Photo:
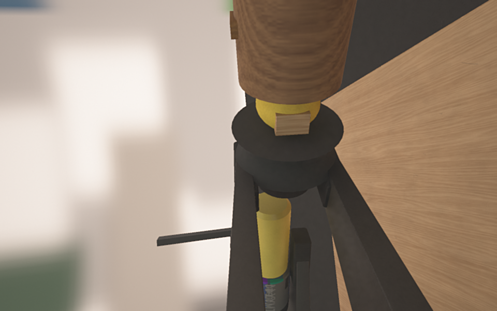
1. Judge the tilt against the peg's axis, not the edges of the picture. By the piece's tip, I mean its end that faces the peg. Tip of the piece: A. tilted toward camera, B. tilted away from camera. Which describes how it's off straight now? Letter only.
B

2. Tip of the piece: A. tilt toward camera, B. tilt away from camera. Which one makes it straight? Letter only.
A

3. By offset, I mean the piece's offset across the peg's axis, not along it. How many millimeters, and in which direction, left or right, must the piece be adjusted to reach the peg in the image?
6 mm, left

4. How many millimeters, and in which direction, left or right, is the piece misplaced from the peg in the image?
6 mm, right
